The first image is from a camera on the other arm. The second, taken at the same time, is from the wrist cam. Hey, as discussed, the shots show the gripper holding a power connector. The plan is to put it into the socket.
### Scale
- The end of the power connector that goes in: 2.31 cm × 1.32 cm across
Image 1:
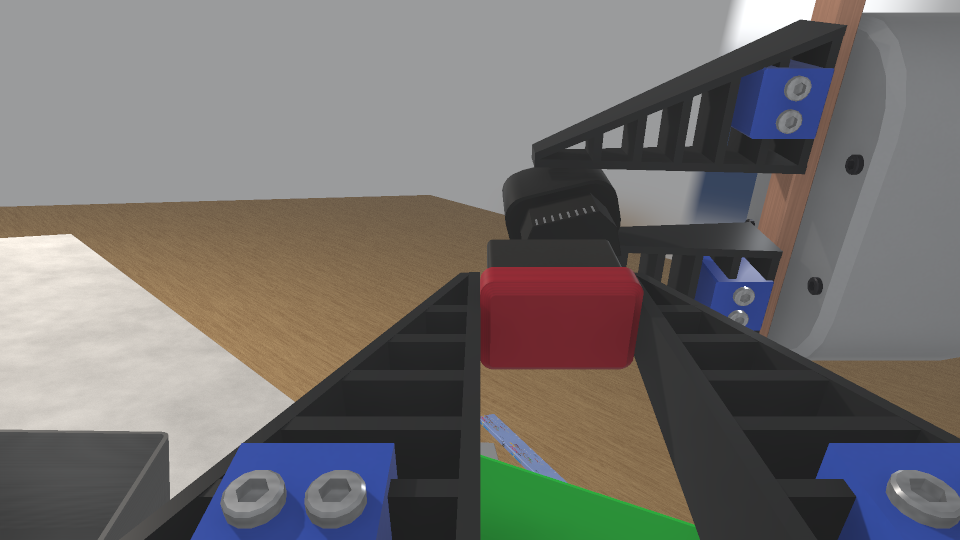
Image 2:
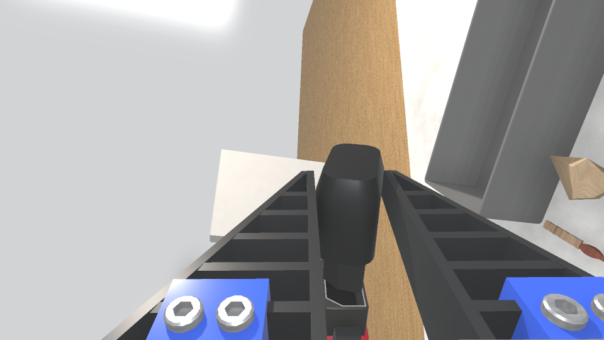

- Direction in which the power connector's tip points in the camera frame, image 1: [0.00, 0.47, -0.89]
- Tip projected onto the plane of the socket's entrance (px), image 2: [343, 296]
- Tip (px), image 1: [570, 243]
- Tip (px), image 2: [346, 266]
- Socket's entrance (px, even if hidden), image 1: [546, 272]
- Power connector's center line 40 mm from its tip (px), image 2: [352, 163]

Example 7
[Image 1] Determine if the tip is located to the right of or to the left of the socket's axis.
Right

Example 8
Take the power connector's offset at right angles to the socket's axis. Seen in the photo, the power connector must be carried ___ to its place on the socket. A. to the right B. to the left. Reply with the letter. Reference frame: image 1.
B

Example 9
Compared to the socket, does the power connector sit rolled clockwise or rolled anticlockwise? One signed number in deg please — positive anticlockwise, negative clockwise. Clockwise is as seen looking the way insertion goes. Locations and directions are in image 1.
-15

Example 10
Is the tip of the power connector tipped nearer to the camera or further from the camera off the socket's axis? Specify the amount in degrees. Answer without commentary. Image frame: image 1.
Further, 1°
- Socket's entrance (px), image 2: [342, 281]
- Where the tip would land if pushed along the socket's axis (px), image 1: [580, 270]
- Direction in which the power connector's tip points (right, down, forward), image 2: [0.01, 0.89, 0.45]
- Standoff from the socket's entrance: 15 mm
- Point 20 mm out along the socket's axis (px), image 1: [537, 236]
